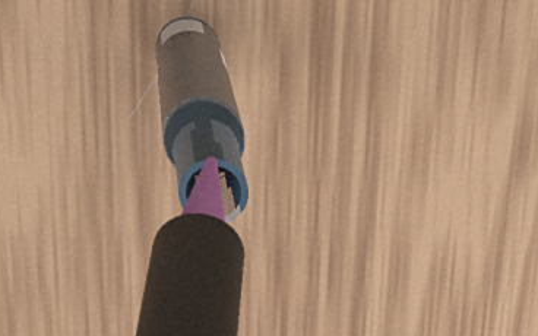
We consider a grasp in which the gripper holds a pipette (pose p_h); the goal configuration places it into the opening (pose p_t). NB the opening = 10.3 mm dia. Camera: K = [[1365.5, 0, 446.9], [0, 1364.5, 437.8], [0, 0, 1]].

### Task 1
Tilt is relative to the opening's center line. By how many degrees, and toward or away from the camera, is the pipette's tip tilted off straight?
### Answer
11 degrees, toward the camera.
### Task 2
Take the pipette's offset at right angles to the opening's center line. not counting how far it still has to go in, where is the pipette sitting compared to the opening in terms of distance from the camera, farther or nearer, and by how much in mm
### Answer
nearer, 14.6 mm
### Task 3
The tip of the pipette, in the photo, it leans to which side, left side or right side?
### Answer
right
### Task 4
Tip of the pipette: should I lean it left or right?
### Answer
Left.
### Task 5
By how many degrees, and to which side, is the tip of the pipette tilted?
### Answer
9° to the right
